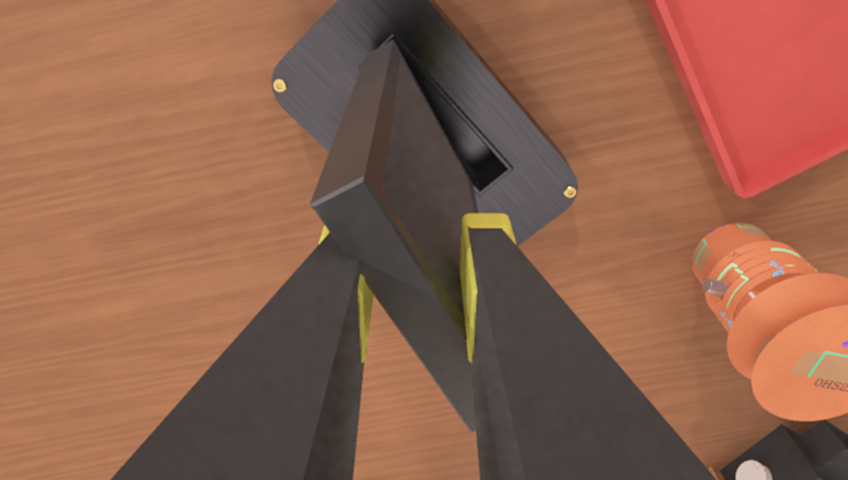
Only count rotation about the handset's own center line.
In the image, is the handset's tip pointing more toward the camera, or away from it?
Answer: away
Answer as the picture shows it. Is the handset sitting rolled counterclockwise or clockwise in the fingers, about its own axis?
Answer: counterclockwise
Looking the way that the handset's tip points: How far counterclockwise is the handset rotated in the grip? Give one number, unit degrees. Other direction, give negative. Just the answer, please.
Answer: 29
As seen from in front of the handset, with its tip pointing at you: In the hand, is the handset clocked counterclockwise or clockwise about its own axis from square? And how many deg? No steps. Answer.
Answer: 29° clockwise
